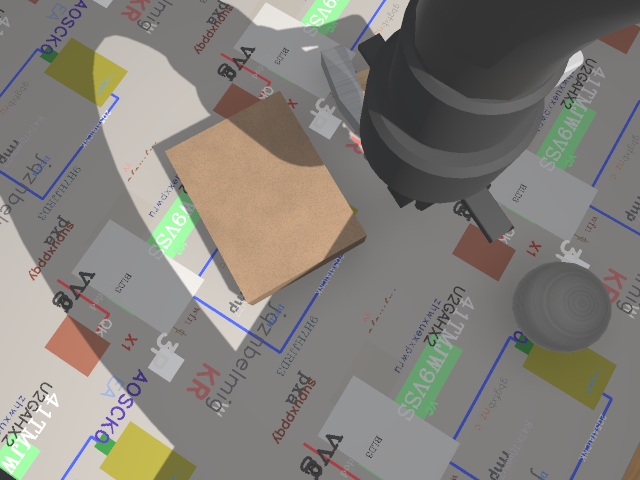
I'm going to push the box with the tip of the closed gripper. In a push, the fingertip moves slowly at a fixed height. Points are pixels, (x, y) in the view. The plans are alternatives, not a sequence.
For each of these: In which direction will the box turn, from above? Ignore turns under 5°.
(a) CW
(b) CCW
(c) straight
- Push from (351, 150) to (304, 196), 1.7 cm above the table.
a
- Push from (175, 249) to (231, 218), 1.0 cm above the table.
c
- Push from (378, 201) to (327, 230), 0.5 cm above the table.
a
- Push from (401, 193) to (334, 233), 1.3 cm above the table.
a
